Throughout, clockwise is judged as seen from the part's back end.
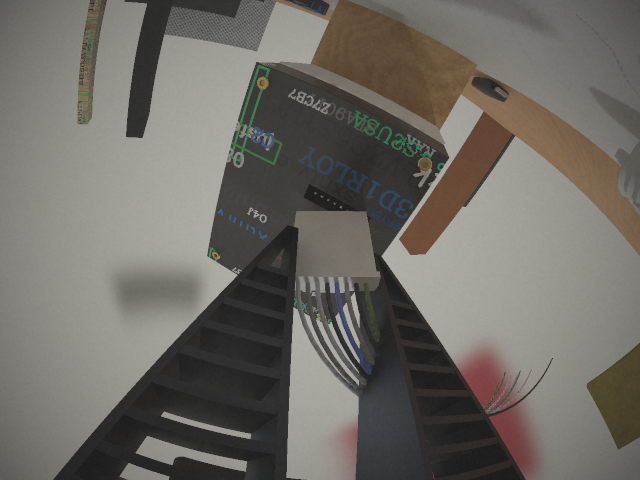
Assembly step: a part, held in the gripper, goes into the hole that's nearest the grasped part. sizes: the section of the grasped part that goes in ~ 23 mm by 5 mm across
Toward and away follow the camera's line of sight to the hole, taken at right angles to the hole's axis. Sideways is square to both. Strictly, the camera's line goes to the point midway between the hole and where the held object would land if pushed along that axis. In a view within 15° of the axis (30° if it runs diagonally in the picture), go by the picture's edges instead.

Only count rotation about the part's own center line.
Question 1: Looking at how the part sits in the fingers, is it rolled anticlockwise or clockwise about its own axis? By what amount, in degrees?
Anticlockwise, 22.4 degrees
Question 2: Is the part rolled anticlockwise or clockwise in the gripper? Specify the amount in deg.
Anticlockwise, 22.4 degrees
